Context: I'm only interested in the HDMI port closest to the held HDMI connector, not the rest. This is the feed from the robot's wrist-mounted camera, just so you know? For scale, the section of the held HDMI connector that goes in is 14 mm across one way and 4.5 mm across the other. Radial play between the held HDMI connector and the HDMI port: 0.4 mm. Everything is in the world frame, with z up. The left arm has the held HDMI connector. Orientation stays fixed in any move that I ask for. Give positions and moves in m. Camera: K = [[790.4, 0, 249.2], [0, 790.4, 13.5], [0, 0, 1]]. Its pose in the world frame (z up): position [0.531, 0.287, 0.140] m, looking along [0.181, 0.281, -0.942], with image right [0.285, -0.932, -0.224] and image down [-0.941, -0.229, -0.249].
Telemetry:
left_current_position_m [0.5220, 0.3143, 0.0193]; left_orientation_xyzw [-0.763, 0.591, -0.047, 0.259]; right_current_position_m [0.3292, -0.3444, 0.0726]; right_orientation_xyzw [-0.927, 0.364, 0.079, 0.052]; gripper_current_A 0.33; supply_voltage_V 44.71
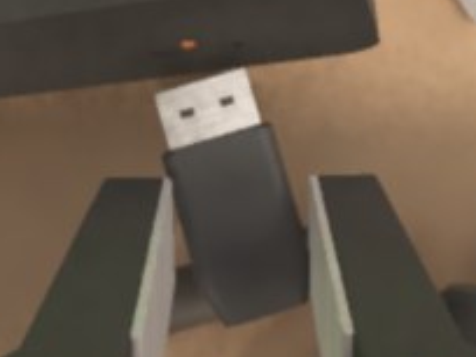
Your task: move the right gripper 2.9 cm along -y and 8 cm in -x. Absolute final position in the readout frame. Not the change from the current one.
[0.2492, -0.3734, 0.0726]

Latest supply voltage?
44.71 V
